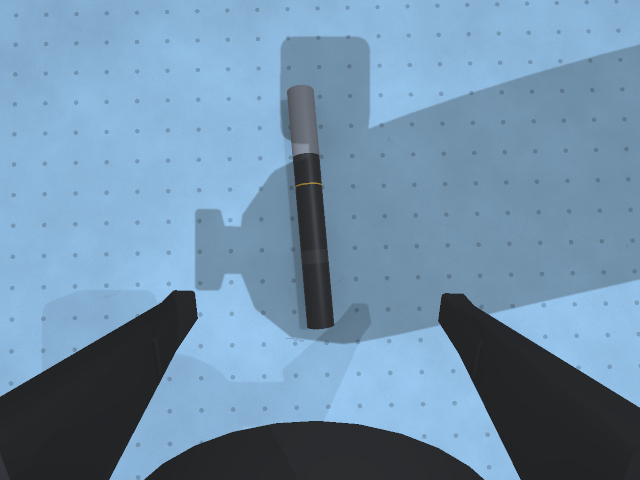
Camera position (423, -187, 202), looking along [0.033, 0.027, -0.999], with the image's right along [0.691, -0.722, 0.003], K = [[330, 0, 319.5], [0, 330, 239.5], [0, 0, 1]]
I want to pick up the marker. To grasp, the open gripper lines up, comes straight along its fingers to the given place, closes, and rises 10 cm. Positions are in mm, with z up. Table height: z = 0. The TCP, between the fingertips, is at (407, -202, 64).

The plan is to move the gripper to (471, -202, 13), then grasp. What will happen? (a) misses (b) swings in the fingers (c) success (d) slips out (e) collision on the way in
e

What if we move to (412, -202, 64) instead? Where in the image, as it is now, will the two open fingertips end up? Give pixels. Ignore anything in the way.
(205, 296) and (447, 298)

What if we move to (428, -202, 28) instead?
(251, 264) and (442, 266)

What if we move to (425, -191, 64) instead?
(208, 253) and (449, 256)

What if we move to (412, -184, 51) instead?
(187, 264) and (407, 267)
